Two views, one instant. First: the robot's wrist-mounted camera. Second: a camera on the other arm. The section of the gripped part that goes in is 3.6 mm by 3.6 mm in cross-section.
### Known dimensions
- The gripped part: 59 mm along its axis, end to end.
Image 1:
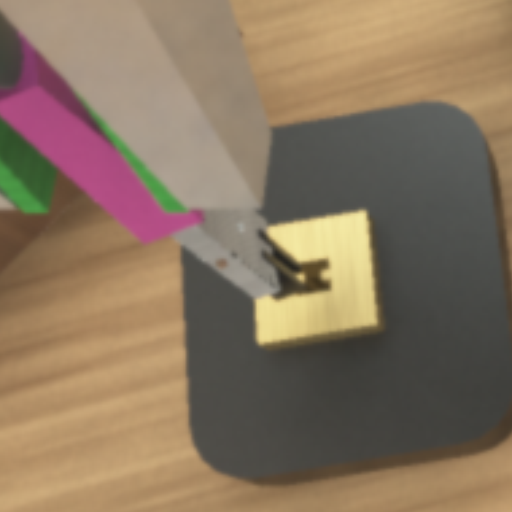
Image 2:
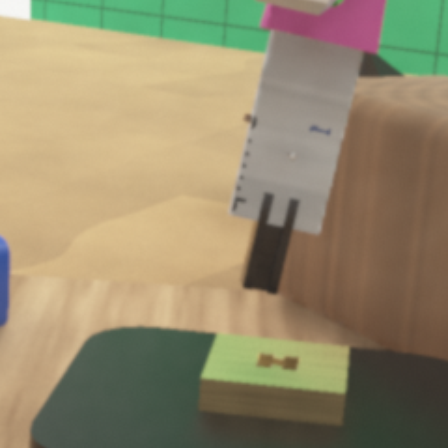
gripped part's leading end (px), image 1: (289, 282)
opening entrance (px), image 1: (312, 276)
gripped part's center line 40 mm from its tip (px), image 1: (75, 109)
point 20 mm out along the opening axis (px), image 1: (254, 225)
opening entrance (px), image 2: (278, 361)
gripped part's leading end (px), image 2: (257, 288)
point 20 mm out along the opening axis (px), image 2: (294, 171)
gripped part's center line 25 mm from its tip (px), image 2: (315, 46)
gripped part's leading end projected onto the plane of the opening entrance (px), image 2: (252, 356)
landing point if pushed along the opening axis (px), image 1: (309, 299)
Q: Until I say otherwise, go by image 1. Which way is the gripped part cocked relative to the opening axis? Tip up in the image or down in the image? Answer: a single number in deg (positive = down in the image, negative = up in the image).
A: 7
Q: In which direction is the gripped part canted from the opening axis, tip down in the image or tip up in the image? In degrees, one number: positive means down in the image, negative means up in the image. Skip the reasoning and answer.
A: 7
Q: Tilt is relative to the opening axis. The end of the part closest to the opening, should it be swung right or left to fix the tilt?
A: It should be swung left.
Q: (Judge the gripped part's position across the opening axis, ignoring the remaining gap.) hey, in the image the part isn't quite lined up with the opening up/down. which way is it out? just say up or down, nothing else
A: down
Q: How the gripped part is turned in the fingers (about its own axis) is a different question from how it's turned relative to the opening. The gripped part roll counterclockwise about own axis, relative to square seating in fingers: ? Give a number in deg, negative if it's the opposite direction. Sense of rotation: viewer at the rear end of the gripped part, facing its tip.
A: 17
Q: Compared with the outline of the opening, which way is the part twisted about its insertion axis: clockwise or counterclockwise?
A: It's twisted counterclockwise.
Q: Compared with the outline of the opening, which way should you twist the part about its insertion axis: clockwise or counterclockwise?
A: Twist it clockwise.
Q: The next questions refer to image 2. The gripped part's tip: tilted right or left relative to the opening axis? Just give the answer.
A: left
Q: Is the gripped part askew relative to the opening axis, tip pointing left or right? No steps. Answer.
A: left
